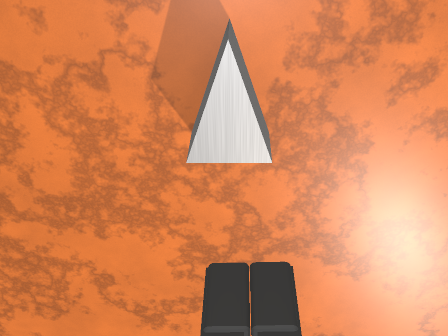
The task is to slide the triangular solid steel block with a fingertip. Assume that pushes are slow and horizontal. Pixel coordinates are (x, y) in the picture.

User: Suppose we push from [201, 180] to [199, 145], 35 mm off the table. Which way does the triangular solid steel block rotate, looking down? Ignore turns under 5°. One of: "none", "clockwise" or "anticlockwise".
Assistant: clockwise
